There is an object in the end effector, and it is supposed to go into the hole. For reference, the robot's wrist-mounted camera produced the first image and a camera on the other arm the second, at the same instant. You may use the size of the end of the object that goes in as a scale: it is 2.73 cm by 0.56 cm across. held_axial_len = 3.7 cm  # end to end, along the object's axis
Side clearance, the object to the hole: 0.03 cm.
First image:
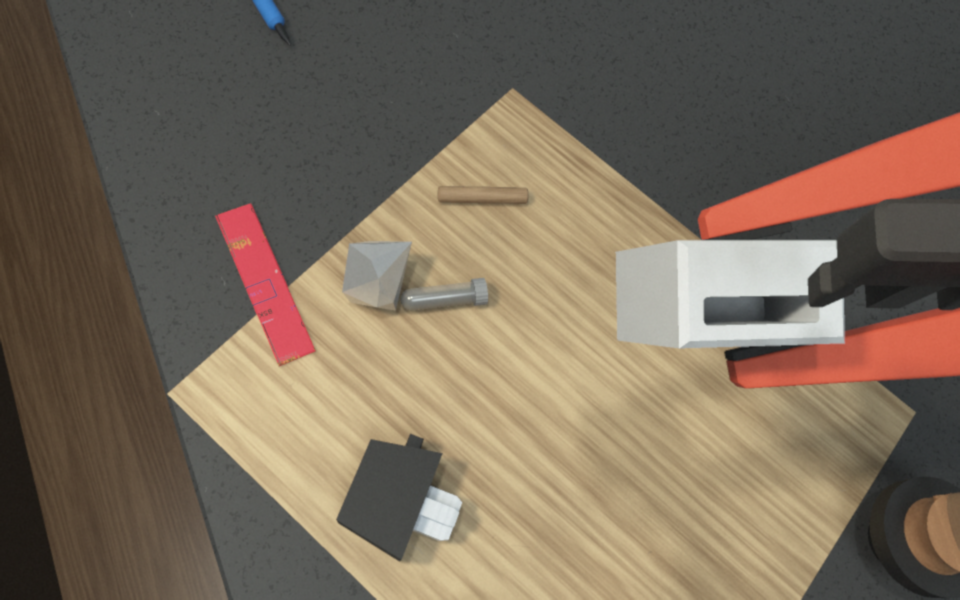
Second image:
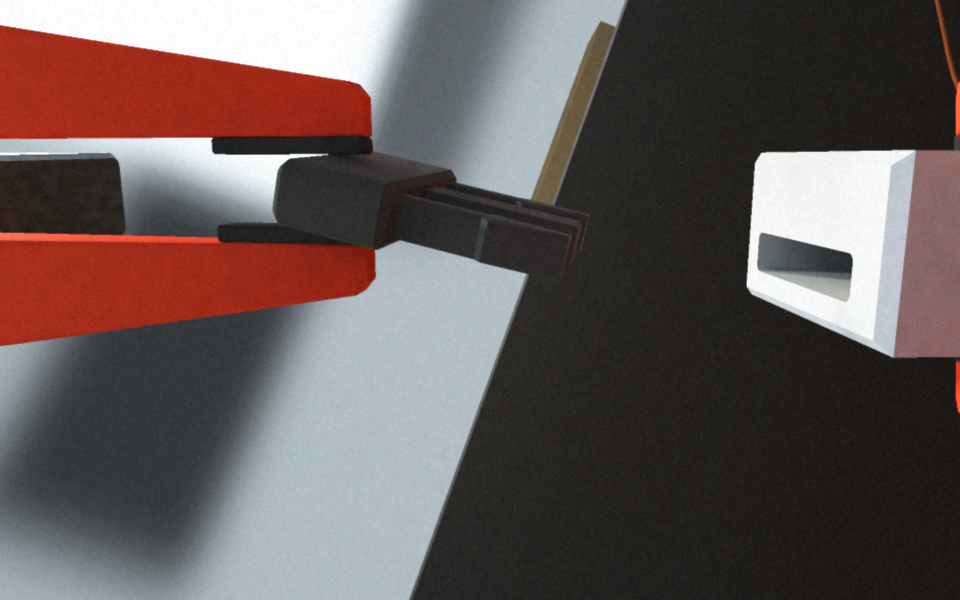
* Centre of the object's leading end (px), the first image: [880, 293]
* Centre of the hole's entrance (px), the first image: [762, 310]
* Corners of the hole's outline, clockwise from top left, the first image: [703, 296], [819, 294], [819, 322], [703, 325]
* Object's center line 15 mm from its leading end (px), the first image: [922, 271]
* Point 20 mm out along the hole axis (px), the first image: [821, 310]
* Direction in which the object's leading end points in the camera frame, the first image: [0.08, 0.22, 0.97]
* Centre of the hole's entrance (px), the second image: [798, 263]
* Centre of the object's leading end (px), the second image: [575, 244]
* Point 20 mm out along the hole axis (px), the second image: [658, 264]
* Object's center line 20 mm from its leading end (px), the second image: [436, 209]
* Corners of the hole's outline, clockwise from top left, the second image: [759, 231], [854, 253], [849, 304], [756, 270]
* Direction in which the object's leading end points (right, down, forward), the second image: [0.95, 0.26, -0.18]
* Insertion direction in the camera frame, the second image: [1.00, -0.01, 0.04]
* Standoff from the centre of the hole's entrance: 32.1 mm
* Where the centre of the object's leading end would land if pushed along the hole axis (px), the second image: [810, 243]
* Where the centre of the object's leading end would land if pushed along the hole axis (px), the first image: [774, 295]

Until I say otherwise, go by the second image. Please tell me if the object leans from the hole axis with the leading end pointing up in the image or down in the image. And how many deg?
14° down

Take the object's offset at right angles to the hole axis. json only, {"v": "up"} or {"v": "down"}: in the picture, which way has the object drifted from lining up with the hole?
{"v": "up"}

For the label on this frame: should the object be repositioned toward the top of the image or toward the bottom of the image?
Bottom

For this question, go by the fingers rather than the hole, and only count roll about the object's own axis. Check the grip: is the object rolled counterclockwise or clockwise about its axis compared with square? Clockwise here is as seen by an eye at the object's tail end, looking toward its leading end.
Clockwise

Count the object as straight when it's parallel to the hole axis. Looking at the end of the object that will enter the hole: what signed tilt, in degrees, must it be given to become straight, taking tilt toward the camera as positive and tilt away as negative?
-14°

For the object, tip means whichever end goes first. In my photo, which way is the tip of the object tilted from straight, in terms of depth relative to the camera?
Toward the camera

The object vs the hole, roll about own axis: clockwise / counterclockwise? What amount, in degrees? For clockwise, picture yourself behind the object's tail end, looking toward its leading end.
4° clockwise

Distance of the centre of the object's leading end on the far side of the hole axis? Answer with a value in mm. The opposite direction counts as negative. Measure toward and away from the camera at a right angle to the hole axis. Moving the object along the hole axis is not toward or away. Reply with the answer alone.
-3.3

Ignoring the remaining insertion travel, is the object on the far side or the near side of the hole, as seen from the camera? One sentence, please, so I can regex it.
It is on the near side.
